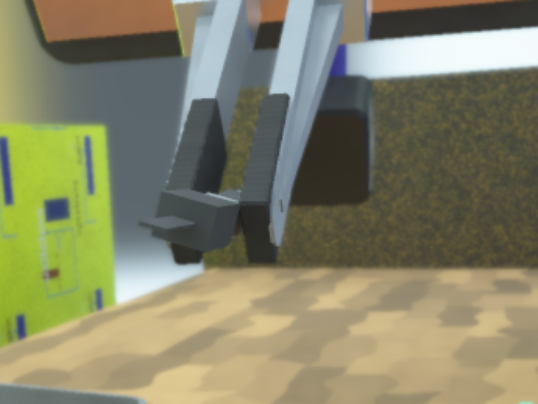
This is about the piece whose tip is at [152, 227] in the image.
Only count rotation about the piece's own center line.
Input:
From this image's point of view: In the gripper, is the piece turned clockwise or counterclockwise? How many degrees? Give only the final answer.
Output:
clockwise, 16.6 deg
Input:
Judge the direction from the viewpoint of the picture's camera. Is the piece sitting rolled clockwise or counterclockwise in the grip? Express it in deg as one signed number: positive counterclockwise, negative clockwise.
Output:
-16.6
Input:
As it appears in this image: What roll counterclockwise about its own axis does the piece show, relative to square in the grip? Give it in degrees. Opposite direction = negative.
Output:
-16.6
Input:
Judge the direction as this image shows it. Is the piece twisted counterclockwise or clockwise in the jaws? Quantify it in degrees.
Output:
clockwise, 16.6 deg
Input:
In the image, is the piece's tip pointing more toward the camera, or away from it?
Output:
toward
